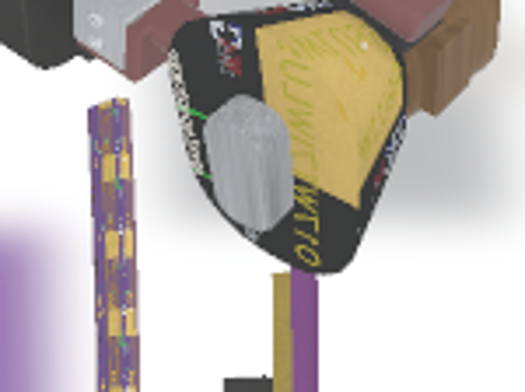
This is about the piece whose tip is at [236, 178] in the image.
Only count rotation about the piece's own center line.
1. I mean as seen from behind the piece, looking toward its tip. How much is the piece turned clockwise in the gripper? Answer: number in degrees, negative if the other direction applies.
19

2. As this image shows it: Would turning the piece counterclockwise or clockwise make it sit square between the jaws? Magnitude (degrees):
19° clockwise

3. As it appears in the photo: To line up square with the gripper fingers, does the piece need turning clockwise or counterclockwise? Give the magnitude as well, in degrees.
19° clockwise

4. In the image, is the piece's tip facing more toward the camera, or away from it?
toward

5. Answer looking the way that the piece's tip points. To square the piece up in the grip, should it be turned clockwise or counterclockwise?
counterclockwise
